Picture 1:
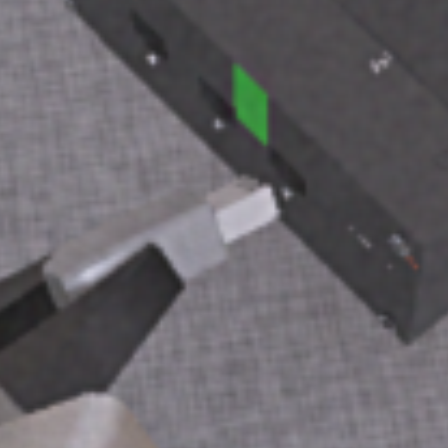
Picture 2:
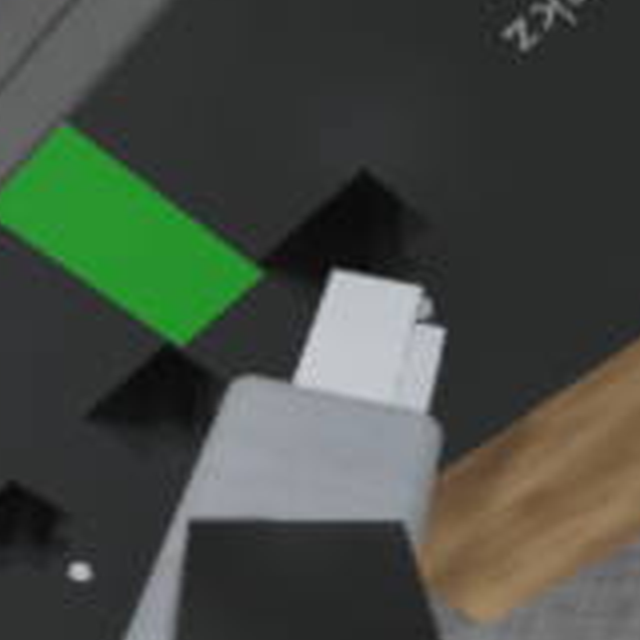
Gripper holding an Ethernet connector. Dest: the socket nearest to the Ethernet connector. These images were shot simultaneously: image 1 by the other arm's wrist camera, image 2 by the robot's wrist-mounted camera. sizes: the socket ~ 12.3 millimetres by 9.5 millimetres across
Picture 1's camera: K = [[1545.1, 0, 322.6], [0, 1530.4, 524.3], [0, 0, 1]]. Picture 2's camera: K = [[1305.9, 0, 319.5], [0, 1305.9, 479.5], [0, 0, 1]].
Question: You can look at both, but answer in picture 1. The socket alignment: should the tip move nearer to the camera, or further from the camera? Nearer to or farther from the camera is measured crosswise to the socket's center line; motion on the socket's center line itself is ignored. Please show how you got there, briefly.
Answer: Picture 1: tip at [261, 195], socket at [287, 171]
Picture 2: tip at [370, 337], socket at [342, 245]
Let g be the gap along the axis, d the offset away from picture 1's camera, and s the offset downward in picture 1
s ≈ 0.7 mm
In picture 1 it looks 7.5 mm out along the axis: 0.94 g + 0.35 d = 7.5
In picture 2 it looks 6.9 mm out along the axis: 0.58 g + 0.75 d - 0.32 s = 6.9
Solving: g = 6.2 mm, d = 4.7 mm
So: nearer

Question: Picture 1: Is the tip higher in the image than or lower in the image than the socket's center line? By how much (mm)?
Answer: lower, 0.7 mm

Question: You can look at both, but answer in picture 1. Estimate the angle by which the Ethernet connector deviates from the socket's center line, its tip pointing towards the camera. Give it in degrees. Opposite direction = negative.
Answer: -4

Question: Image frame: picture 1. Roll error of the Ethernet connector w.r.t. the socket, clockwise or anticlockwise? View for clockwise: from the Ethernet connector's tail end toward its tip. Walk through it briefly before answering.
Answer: Across its tip, its midline runs from [256, 176] to [267, 213]
Matched to the socket, that would run from [263, 183] to [259, 206]
So it's rolled about 39° anticlockwise
So: anticlockwise

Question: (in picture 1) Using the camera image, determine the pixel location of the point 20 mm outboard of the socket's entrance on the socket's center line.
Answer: [217, 224]

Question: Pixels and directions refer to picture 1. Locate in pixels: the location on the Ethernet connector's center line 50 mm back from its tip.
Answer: [64, 291]

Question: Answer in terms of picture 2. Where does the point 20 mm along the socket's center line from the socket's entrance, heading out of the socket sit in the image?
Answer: [335, 421]

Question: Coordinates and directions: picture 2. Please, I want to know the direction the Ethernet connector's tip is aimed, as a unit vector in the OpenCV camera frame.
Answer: [0.22, -0.70, 0.68]

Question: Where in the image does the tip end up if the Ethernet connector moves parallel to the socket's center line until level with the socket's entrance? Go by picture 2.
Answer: [370, 287]

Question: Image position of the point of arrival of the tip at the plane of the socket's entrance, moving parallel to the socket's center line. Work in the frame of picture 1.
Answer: [283, 178]
